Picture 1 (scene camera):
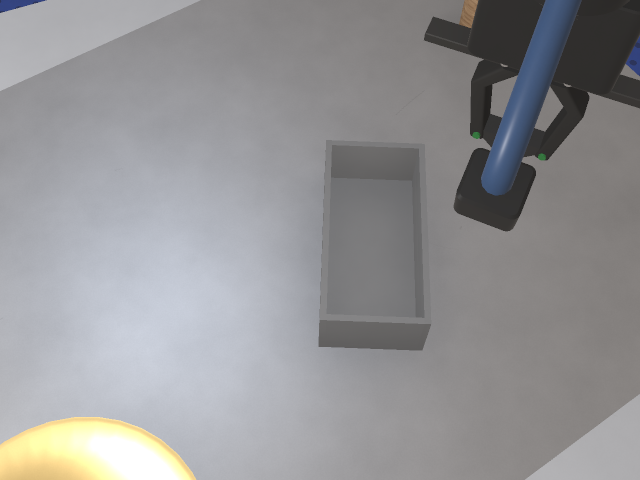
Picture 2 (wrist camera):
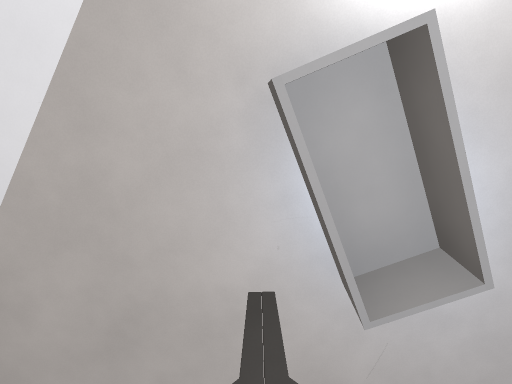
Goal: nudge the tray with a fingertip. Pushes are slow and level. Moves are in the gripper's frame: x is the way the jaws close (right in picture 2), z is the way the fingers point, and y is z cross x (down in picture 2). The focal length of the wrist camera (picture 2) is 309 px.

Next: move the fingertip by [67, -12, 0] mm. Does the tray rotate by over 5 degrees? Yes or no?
Yes
